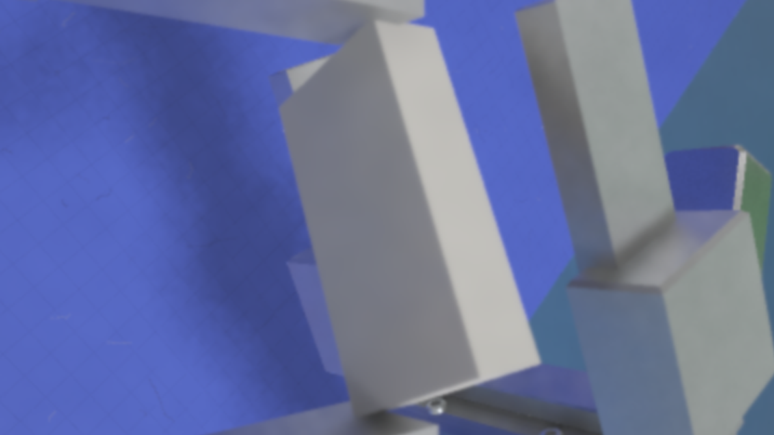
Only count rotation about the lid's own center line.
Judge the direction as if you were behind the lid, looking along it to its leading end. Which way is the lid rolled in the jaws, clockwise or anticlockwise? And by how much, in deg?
Anticlockwise, 21 degrees
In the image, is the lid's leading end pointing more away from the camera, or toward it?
Away
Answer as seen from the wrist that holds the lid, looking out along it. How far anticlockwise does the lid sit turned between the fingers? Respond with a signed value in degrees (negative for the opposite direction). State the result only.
21
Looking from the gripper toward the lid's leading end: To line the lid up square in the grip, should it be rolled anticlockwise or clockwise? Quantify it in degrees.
Clockwise, 21 degrees
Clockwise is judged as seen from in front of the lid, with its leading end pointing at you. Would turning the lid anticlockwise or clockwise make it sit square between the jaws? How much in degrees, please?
Anticlockwise, 21 degrees
